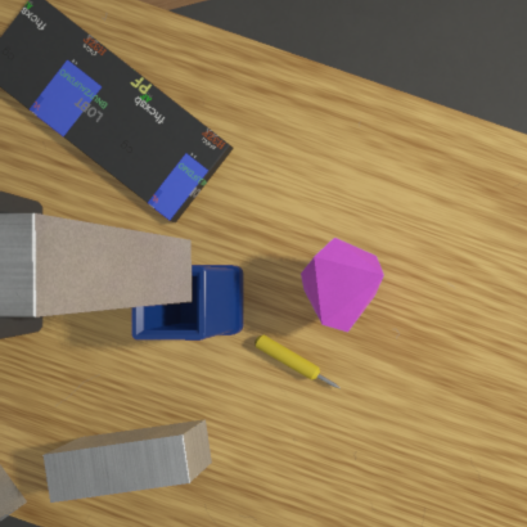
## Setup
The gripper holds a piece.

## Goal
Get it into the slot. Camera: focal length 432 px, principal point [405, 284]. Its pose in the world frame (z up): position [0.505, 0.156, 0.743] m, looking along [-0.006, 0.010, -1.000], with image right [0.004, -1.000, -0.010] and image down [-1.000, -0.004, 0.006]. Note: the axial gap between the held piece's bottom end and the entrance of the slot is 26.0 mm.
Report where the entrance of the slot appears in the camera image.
[168, 303]
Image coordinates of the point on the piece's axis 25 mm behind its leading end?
[119, 269]
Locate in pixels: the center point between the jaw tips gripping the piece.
[35, 266]
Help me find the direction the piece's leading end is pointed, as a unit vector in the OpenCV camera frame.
[0.02, -0.01, 1.00]
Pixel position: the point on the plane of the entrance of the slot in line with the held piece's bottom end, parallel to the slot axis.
[193, 272]
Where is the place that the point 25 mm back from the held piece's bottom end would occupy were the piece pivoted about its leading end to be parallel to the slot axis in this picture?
[120, 268]
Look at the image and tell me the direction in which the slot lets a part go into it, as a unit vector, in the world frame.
[0.00, 0.00, -1.00]
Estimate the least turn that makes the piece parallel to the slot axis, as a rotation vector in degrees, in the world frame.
[1, 0, 0]
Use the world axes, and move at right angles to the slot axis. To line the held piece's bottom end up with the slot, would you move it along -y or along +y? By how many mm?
12.0 mm +y
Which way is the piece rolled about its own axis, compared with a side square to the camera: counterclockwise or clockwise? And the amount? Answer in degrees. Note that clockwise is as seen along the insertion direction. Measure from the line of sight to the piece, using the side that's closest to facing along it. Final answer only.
2 degrees counterclockwise
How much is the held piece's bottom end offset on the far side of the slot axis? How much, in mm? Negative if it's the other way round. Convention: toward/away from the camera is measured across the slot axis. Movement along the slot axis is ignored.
-12.4
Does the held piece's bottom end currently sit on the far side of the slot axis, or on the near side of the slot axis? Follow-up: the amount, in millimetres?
12.4 mm to the near side
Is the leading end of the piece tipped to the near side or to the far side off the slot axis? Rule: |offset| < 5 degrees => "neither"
neither
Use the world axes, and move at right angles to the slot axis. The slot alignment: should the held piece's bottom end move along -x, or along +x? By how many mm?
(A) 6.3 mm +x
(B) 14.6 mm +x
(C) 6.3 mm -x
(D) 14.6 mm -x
D
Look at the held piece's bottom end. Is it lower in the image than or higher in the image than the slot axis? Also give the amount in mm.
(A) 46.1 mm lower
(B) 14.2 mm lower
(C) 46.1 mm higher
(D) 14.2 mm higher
D
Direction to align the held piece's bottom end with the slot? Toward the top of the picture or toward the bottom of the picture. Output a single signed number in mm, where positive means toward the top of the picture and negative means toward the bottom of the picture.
-14.2
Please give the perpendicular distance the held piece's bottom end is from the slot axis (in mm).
18.9
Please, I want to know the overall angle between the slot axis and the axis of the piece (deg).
1
